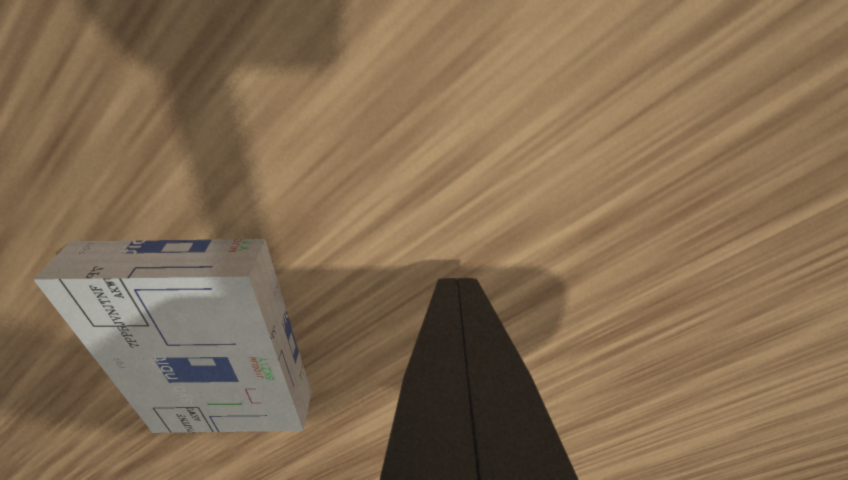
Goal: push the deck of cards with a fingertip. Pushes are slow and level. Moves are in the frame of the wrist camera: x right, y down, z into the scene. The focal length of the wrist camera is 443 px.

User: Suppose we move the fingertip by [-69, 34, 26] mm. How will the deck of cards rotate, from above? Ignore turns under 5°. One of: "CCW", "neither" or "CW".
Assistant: CW

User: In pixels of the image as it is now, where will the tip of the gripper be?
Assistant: [255, 372]

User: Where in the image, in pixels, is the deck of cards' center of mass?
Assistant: [201, 348]

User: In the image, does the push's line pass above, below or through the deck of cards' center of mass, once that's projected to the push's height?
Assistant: Below it

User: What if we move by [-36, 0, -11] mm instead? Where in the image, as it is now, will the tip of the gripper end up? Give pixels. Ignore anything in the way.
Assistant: [323, 287]

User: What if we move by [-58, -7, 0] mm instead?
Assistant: [258, 257]

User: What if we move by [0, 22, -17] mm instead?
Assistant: [461, 376]

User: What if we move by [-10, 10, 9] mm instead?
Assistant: [423, 311]

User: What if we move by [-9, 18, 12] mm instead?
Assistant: [426, 337]

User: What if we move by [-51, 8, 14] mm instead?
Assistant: [297, 303]
